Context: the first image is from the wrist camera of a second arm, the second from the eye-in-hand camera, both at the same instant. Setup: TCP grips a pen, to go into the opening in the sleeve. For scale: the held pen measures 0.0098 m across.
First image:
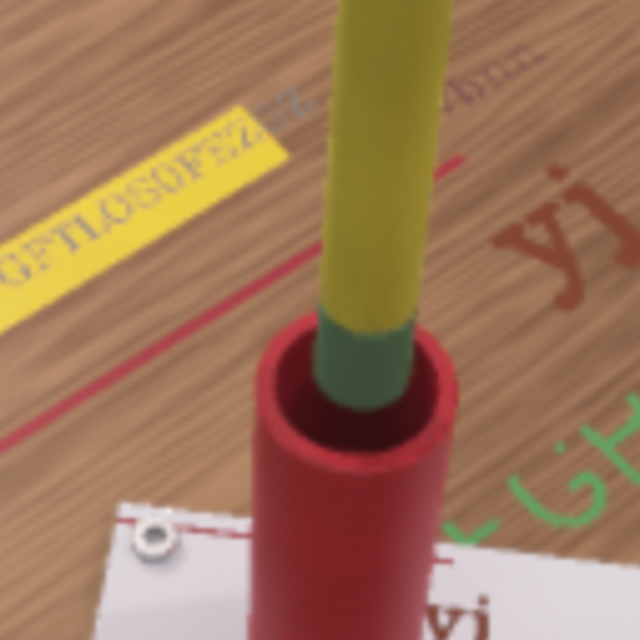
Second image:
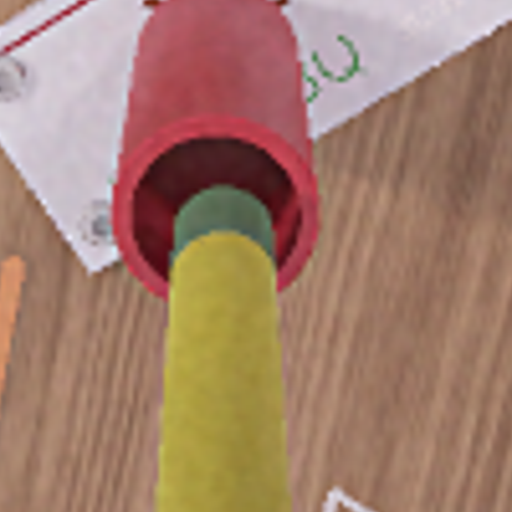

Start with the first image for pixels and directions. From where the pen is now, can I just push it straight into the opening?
Yes. It's lined up and straight, so push it straight in.
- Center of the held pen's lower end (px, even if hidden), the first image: (361, 374)
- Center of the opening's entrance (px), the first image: (356, 385)
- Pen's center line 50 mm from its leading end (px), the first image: (392, 35)
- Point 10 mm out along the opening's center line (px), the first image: (361, 328)
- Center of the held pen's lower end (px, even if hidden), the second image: (223, 230)
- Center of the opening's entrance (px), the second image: (215, 216)
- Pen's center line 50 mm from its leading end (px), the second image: (223, 459)
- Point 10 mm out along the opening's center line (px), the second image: (215, 252)
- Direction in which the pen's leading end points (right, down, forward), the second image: [0.00, -0.27, 0.96]
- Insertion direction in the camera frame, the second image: [0.00, -0.27, 0.96]
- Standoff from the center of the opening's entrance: 3.0 mm
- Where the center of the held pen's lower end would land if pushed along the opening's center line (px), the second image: (223, 220)
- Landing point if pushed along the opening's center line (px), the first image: (360, 391)
